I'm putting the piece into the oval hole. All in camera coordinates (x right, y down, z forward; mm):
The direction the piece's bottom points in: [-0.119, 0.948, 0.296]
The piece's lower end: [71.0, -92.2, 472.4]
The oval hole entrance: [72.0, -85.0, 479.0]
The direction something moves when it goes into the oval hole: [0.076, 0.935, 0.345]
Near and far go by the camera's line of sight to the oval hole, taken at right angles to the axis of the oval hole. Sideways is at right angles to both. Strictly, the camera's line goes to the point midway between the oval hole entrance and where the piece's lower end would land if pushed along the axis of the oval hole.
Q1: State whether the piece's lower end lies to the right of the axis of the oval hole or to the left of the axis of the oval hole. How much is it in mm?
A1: 0.1 mm right
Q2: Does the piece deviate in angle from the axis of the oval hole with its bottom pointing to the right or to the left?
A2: Left
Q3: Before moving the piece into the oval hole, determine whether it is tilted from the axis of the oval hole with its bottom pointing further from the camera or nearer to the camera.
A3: Nearer
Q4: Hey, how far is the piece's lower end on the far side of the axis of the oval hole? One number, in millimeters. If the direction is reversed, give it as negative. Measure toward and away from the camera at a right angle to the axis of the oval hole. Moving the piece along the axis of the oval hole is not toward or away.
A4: -3.7
